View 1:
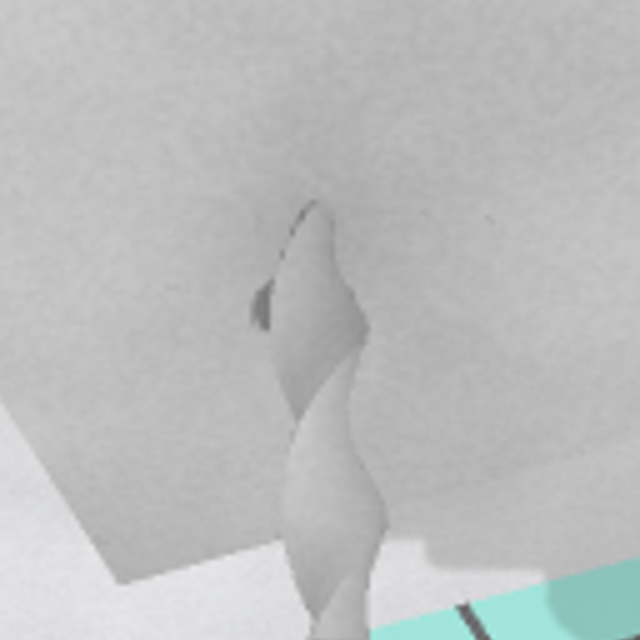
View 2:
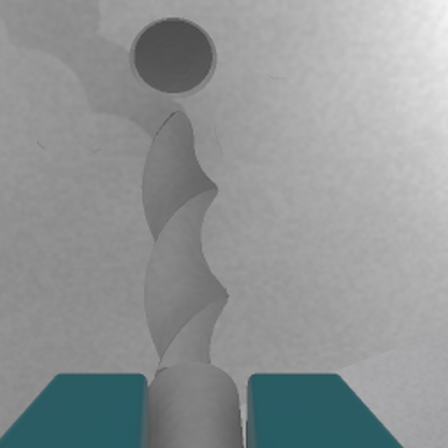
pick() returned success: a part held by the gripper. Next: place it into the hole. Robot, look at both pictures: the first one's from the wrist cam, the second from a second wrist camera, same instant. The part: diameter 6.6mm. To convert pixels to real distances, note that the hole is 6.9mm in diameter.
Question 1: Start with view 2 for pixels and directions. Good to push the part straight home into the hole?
Not yet. Shift the part 7.7 mm nearer to the camera. Then push it straight in.
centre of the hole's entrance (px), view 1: (302, 309)
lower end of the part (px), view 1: (311, 237)
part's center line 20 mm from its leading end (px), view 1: (328, 446)
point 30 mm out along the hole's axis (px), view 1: (340, 632)
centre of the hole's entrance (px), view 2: (173, 59)
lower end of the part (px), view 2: (177, 144)
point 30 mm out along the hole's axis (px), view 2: (171, 236)
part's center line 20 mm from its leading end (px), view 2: (184, 261)
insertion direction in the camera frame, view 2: [-0.01, -0.62, 0.79]
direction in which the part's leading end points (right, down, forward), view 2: [-0.04, -0.62, 0.79]
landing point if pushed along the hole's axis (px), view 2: (177, 138)
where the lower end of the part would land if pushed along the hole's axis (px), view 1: (310, 226)
